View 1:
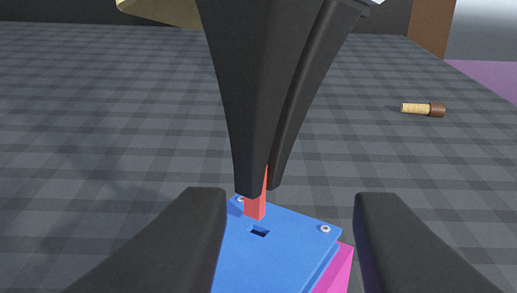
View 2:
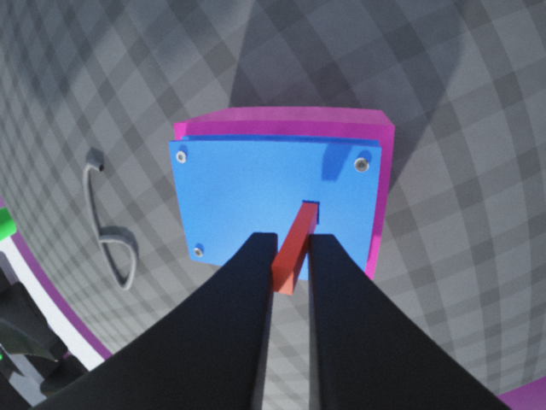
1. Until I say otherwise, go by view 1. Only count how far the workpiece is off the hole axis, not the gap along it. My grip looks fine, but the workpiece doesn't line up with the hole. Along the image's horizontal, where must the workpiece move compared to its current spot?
To the right of it.
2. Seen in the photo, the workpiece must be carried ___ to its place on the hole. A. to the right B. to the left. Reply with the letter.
A
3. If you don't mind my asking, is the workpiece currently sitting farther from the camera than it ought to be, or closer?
farther
